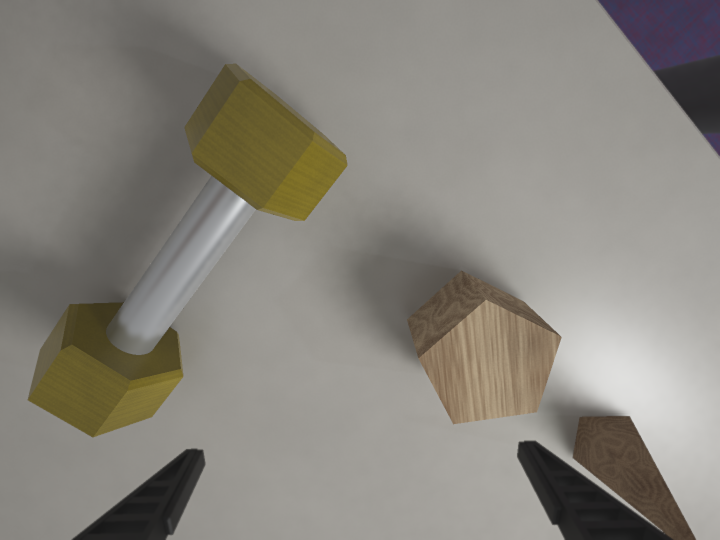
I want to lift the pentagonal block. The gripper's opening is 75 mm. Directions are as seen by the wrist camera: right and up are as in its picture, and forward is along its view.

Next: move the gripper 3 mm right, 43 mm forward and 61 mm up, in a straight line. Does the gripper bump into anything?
No.

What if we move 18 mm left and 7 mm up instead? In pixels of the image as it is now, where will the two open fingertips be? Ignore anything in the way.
(131, 426) and (443, 419)

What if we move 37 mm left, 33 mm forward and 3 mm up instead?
(129, 400) and (363, 394)

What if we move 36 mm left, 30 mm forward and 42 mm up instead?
(124, 277) and (364, 272)

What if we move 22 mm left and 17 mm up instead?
(114, 383) and (426, 376)

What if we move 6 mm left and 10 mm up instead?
(178, 415) and (491, 407)

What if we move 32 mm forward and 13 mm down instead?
(242, 452) and (478, 446)

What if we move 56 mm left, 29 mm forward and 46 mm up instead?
(59, 266) and (300, 261)

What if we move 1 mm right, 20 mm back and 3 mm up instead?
(173, 486) and (563, 477)
